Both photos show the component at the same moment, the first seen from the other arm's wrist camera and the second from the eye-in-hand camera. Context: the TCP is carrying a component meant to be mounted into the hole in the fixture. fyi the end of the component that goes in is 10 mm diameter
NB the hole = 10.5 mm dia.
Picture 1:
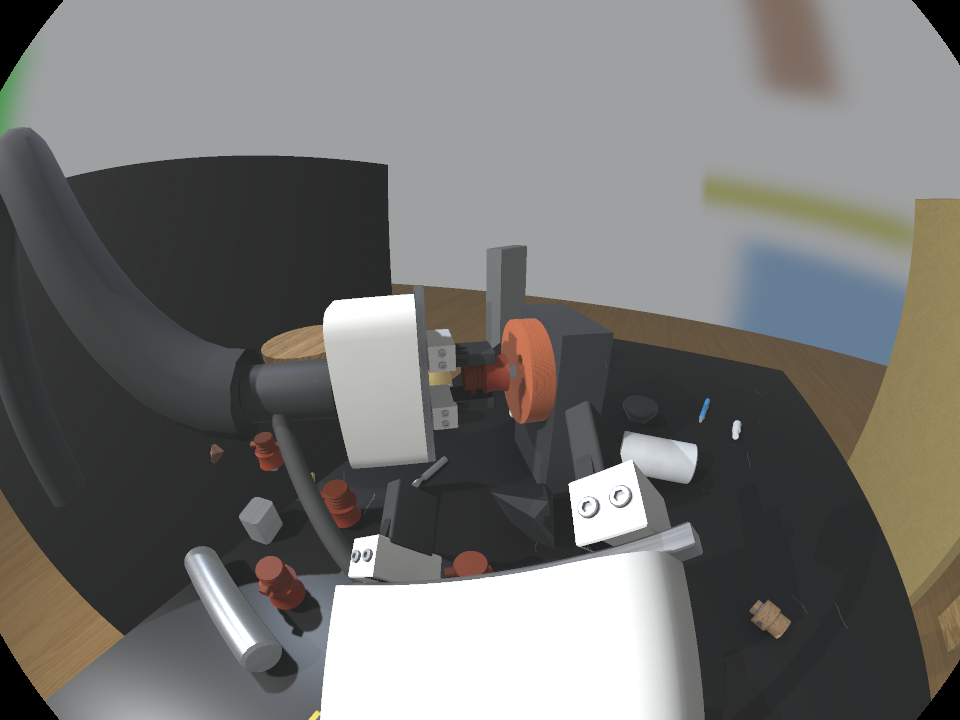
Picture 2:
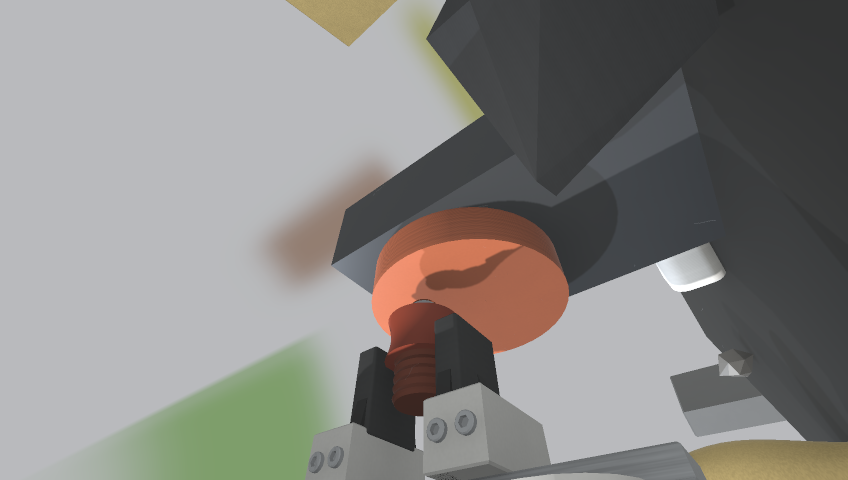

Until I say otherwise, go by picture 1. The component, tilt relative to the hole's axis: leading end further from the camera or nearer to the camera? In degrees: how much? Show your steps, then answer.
If it were straight, the component would be seen about 74° from end-on
It's seen about 74° from end-on
Its rear end leans 74 - 74 = 0°
=> 0 degrees
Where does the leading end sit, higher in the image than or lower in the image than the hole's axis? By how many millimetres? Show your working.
Leading end at [514, 371], hole at [520, 361]
Gap along the axis ≈ 6.0 mm
Pushed straight in, it lands at [522, 370]
Its miss has a component of 9.4 px toward the bottom of the picture
Scale that way ≈ 1.39 px/mm
Offset = 9.4 / 1.39 = 6.8 mm
=> Lower, 6.8 mm
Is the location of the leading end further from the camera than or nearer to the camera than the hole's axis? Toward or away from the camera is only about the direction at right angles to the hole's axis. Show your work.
Picture 1: leading end at [514, 371], hole at [520, 361]
Picture 2: leading end at [424, 307], hole at [424, 306]
Let g be the gap along the axis, d the offset away from picture 1's camera, and s the offset downward in picture 1
s ≈ 6.8 mm
In picture 1 it looks 4.6 mm out along the axis: 0.95 g + 0.3 d = 4.6
In picture 2 it looks 0.0 mm across the axis (right is positive): 0.89 d + 0.46 s = 0.0
Solving: g = 6.0 mm, d = -3.5 mm
=> Nearer
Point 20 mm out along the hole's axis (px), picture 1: [493, 363]
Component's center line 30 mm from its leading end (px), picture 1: [473, 375]
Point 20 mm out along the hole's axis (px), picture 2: [424, 350]
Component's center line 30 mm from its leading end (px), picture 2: [423, 383]
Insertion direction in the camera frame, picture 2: [0.00, -0.69, 0.72]
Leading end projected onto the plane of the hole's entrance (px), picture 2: [424, 295]
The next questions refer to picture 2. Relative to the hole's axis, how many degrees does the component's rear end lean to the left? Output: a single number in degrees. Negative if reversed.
0
